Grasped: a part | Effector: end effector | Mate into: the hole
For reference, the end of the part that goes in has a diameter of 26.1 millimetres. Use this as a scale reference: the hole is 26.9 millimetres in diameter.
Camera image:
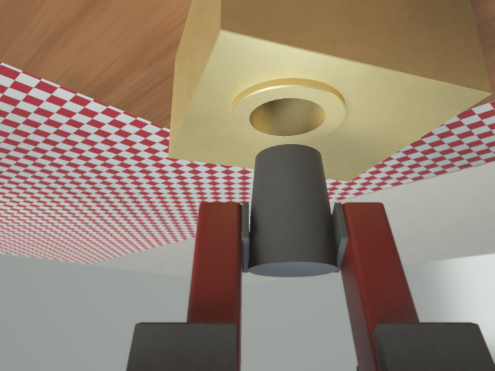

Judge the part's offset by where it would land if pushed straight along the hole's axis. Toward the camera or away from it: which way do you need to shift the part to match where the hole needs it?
Toward
